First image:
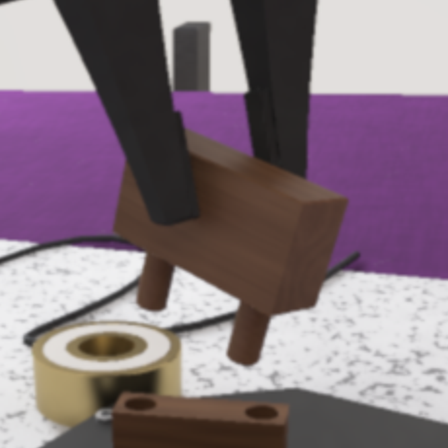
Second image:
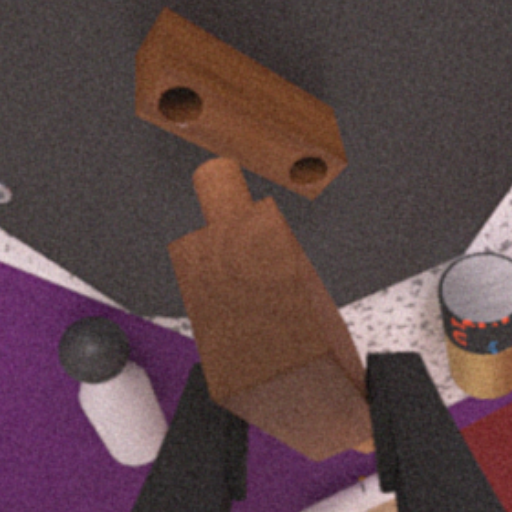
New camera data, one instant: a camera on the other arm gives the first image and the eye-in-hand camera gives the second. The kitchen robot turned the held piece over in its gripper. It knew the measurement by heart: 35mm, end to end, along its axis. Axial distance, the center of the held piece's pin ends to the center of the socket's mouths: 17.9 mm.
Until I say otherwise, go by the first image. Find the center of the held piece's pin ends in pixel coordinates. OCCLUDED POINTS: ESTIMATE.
[194, 332]
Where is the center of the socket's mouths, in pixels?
[200, 408]
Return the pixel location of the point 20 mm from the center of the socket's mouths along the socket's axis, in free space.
[201, 320]
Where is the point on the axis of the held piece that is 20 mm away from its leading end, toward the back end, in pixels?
[217, 239]
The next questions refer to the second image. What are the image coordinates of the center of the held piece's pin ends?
[248, 219]
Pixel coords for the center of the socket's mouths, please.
[249, 141]
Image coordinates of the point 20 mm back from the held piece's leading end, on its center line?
[287, 325]
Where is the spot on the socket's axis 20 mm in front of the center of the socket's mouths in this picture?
[262, 225]
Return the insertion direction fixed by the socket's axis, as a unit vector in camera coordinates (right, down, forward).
[-0.16, -0.82, 0.55]
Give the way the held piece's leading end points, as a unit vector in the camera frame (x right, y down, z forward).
[-0.33, -0.85, 0.41]
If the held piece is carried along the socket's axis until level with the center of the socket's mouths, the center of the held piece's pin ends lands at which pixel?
[238, 145]
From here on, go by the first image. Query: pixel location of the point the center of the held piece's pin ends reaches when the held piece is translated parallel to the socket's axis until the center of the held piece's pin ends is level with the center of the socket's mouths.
[193, 411]
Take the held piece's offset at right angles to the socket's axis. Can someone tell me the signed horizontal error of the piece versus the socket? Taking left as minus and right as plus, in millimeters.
-1.5 mm
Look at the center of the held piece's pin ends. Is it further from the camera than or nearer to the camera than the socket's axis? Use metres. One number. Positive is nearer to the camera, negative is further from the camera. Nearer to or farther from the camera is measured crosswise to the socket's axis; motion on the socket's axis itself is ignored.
0.0016
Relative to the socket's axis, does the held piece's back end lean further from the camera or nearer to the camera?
Nearer
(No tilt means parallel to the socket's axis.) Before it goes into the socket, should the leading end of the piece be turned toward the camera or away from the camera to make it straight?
toward
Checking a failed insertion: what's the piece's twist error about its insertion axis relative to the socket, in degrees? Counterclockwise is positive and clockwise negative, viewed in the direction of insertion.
-33°
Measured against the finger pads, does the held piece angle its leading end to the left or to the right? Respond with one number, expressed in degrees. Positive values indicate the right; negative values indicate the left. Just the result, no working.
-16
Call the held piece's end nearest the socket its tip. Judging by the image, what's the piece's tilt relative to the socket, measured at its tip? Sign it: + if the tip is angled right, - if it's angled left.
-13°
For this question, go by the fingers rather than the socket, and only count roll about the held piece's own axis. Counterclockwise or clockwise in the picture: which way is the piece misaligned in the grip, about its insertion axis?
counterclockwise
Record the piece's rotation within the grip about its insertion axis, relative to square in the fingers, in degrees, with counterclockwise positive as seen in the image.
+15°
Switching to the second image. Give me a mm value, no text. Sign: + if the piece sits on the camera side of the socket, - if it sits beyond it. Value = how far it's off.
-0.6
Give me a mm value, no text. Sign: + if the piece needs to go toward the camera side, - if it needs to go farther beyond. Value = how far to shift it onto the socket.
0.6
